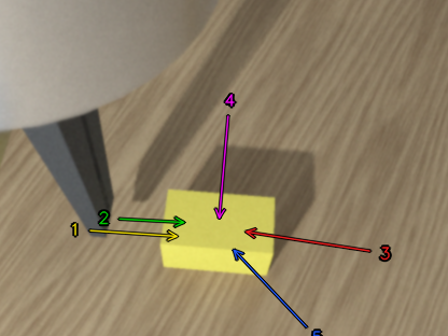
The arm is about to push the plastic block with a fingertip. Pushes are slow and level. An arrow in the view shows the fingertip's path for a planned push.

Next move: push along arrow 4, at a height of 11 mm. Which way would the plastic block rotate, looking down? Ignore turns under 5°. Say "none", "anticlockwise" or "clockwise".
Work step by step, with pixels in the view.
The push goes from [228, 115] to [219, 217].
In the view, it goes mostly down.
The center of mass is at [217, 233].
The push's line passes through the center of mass.
Pushing down, through the center of mass, slides it with almost no turn.
Answer: none
